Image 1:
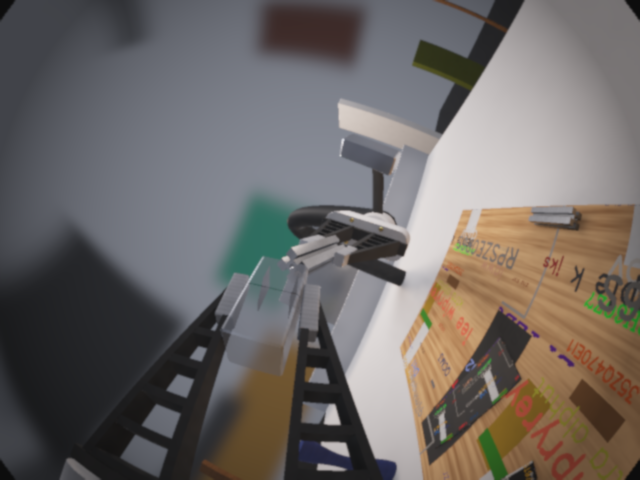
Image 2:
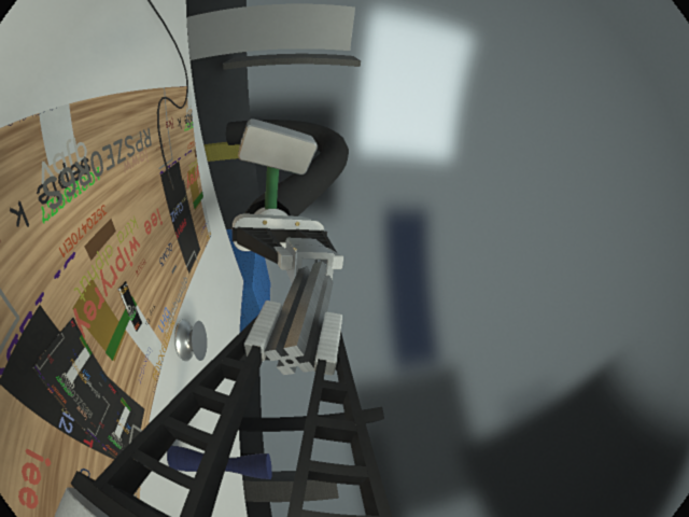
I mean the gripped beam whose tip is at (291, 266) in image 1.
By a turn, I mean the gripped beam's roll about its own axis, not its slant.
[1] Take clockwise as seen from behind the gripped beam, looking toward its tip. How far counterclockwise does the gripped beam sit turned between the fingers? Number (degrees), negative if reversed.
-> +31

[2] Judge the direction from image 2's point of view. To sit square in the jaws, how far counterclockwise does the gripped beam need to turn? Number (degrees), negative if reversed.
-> -31

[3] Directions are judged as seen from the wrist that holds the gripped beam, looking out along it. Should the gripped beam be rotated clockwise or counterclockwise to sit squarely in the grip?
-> Clockwise
